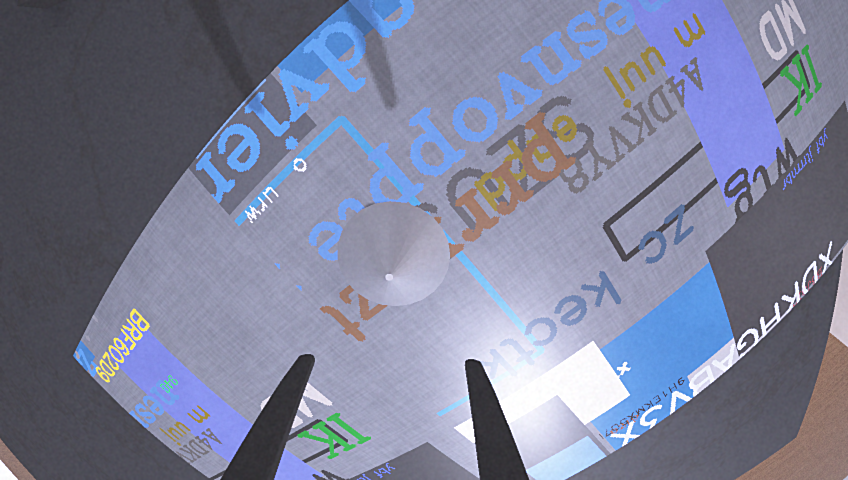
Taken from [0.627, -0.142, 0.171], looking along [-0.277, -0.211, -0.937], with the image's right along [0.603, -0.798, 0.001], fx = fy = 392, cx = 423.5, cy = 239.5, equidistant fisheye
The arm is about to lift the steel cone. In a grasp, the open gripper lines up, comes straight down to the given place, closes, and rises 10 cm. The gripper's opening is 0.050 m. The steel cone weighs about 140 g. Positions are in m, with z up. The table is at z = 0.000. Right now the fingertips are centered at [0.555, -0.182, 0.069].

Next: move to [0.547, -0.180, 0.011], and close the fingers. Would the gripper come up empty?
Yes.

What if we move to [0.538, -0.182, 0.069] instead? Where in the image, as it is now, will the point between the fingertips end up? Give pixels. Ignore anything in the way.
[360, 392]

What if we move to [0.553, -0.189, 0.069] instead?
[402, 378]
